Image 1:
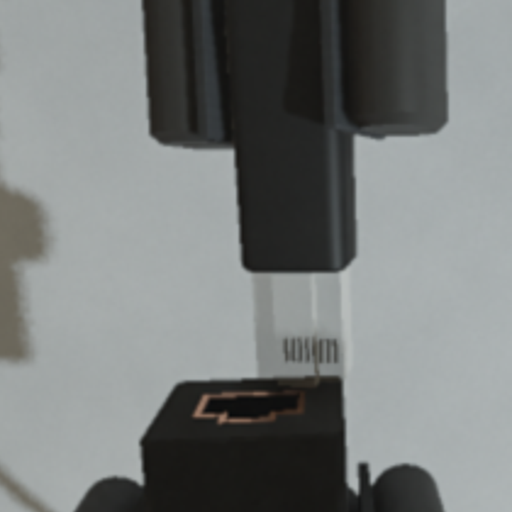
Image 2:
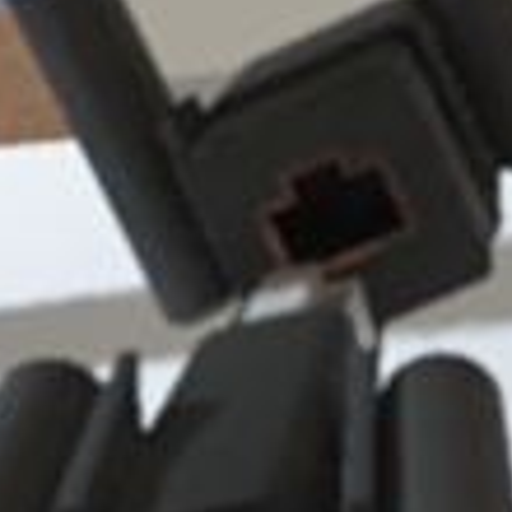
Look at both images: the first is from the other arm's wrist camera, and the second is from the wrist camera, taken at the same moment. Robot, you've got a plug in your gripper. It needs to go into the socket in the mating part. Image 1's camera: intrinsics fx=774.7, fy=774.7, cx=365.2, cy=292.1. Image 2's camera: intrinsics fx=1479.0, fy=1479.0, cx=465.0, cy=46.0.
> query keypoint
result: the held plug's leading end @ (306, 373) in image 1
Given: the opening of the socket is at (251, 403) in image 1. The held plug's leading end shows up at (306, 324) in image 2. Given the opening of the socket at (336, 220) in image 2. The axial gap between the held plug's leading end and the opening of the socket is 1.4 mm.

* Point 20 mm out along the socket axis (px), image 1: (242, 245)
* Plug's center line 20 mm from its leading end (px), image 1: (299, 226)
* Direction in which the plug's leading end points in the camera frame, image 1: [0.03, 0.97, 0.23]
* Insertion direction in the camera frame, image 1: [0.03, 0.98, 0.19]
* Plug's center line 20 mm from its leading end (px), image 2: (277, 399)
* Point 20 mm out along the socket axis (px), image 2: (316, 287)
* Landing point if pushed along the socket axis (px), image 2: (308, 319)
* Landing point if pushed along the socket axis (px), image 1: (306, 383)

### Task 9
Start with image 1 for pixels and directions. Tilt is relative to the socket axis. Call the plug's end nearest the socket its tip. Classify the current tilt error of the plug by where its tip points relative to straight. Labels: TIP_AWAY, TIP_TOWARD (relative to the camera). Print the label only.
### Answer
TIP_AWAY

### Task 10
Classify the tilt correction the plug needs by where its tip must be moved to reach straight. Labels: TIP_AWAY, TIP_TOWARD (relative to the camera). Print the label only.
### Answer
TIP_TOWARD

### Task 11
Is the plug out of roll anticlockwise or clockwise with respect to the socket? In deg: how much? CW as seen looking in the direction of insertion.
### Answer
Clockwise, 11°

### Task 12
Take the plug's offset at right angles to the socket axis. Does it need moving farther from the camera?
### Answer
No.

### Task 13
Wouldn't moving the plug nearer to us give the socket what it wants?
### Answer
Yes
